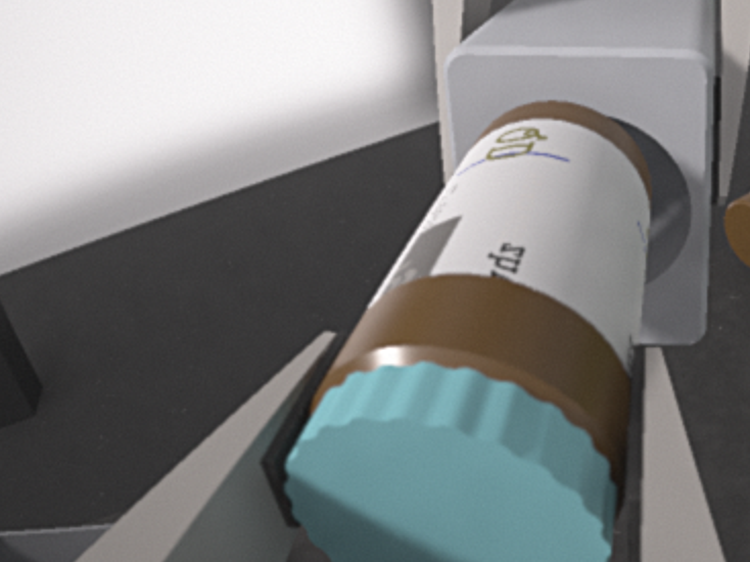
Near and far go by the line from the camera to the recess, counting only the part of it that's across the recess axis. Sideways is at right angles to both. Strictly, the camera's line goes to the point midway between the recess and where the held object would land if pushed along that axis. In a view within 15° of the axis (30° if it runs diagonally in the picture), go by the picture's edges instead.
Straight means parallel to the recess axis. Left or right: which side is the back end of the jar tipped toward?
Right
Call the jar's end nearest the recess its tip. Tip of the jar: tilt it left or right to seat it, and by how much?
Right by 2°
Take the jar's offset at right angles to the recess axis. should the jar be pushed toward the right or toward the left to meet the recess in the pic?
toward the right
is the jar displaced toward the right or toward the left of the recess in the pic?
toward the left
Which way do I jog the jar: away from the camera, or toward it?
away
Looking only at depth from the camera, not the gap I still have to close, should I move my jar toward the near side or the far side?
Toward the far side.
